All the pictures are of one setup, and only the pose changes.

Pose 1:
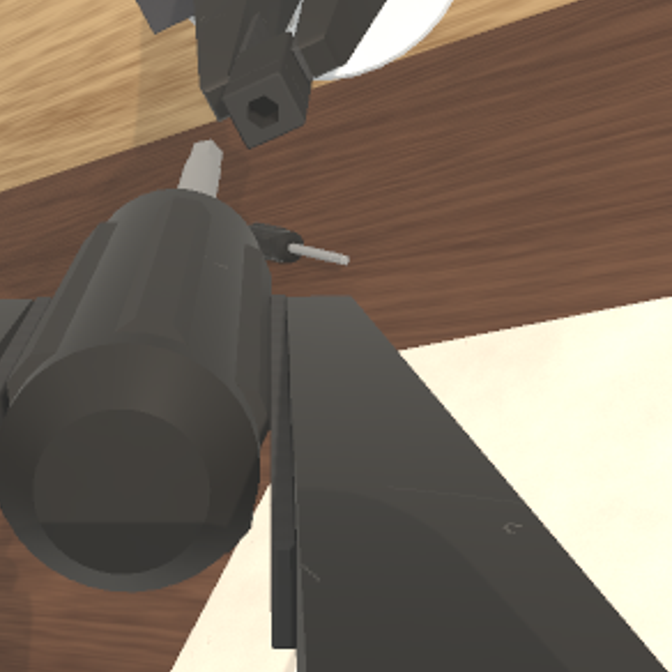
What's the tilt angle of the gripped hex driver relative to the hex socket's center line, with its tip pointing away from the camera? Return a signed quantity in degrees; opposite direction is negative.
+10
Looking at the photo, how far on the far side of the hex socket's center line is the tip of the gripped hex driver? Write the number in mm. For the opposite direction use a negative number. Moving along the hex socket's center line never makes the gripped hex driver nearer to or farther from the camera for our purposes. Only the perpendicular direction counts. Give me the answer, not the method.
+5.7
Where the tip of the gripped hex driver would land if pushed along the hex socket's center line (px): x=214, y=134

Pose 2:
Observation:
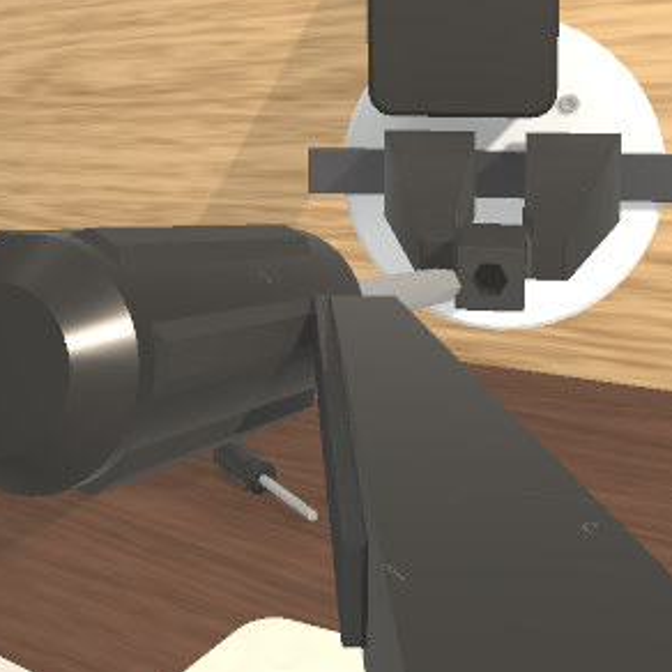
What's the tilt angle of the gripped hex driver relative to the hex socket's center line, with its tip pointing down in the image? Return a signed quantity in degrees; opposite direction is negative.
+7
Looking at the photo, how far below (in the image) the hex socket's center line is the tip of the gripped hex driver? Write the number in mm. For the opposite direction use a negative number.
-0.1
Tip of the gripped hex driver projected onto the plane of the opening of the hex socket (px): x=446, y=277
